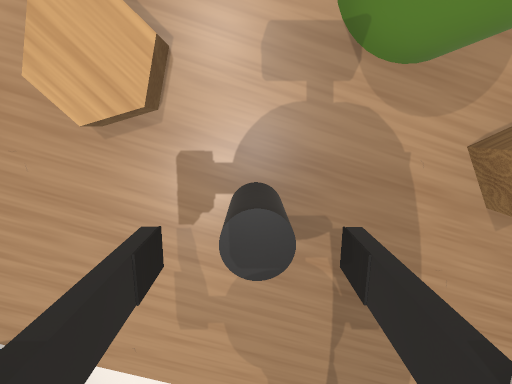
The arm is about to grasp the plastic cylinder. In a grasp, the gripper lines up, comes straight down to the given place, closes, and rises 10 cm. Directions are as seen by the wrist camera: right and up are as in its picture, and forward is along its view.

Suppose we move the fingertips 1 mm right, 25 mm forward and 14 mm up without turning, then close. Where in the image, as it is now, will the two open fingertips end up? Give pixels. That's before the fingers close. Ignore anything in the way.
(177, 215) and (330, 216)

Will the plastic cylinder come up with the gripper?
Yes.
